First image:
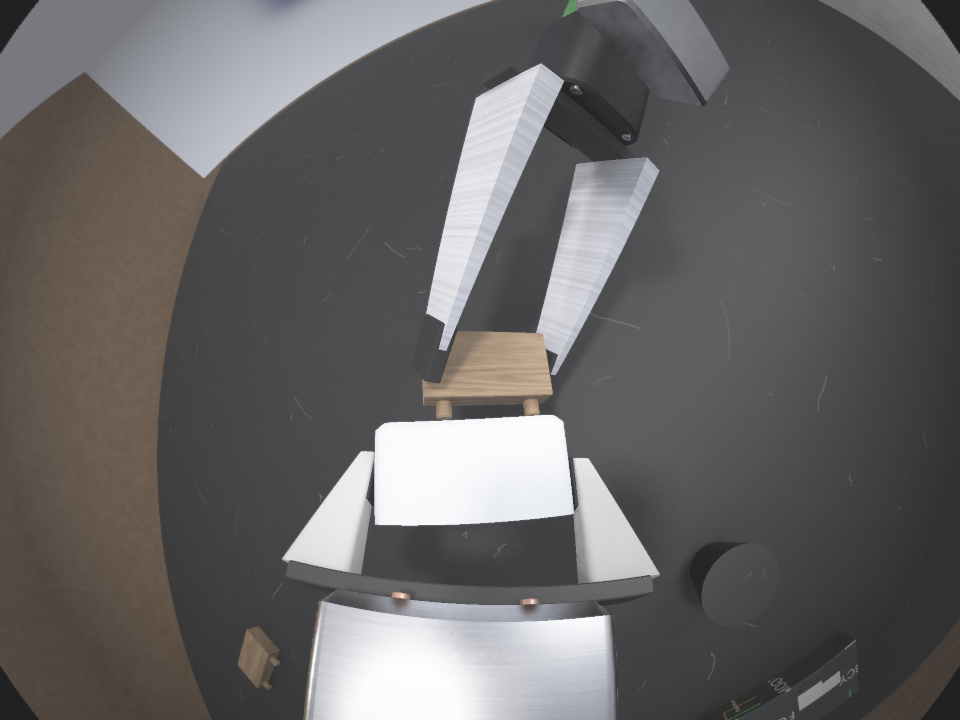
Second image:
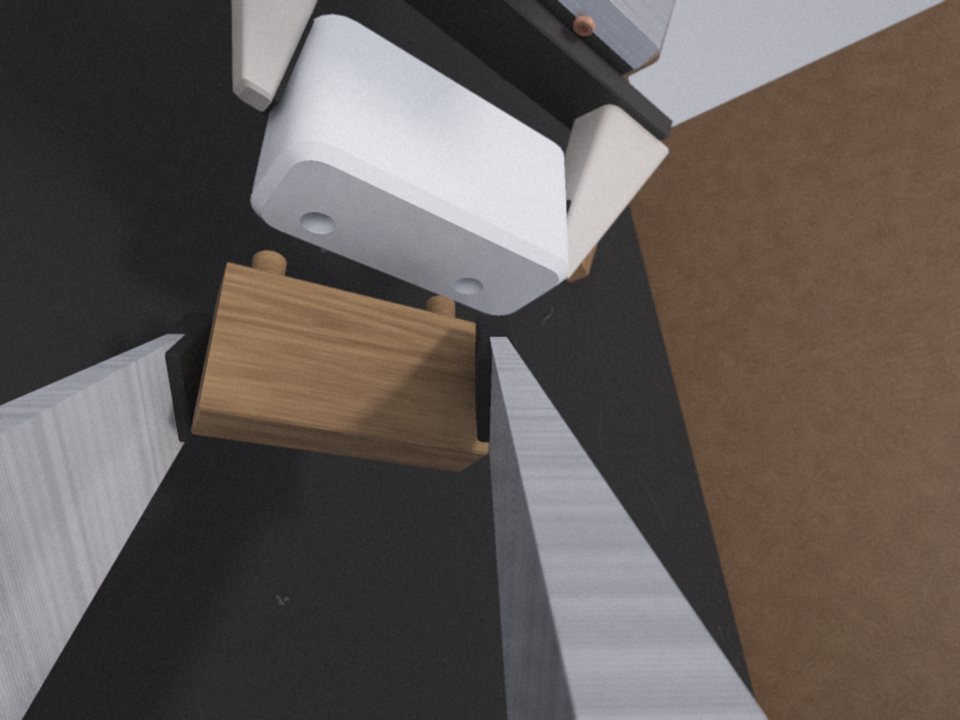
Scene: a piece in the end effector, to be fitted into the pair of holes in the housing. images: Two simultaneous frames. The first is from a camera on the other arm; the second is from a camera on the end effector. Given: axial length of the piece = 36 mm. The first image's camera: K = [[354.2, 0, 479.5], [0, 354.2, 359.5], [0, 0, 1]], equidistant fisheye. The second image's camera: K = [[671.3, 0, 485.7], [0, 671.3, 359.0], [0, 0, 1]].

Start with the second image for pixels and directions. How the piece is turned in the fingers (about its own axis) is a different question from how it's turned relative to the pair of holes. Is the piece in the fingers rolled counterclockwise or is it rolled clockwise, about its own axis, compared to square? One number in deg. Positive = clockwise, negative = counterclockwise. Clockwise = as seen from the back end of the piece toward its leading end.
+25
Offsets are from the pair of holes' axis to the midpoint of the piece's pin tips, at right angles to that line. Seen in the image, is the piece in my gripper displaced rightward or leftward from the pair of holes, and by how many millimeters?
Leftward, 7.4 mm
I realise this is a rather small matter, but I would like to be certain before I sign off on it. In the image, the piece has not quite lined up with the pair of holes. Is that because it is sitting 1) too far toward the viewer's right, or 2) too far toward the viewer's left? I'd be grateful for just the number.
2
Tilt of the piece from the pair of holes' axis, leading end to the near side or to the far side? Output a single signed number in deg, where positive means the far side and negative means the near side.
+1
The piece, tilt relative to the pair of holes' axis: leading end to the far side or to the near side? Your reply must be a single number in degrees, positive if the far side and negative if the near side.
+1
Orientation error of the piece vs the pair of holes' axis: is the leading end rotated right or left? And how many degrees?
left, 2°
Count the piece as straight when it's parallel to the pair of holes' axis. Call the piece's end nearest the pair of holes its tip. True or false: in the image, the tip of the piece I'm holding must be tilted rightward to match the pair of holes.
True
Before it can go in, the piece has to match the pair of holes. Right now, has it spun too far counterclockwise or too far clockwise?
counterclockwise
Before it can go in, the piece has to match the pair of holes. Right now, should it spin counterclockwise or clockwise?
clockwise
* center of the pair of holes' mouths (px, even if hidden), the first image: [475, 430]
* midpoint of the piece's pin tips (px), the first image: [489, 417]
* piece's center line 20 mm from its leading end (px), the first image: [485, 371]
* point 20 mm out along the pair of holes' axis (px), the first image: [472, 383]
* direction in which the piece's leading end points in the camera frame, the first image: [0.08, 0.91, -0.40]
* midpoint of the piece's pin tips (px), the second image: [360, 281]
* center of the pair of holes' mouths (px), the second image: [398, 256]
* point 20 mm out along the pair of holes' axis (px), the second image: [390, 339]
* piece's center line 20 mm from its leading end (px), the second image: [352, 366]
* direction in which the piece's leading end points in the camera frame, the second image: [-0.01, -0.89, 0.46]
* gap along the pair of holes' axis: 6.3 mm
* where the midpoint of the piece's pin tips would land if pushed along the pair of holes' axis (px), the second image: [363, 256]
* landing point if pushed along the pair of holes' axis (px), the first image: [490, 432]
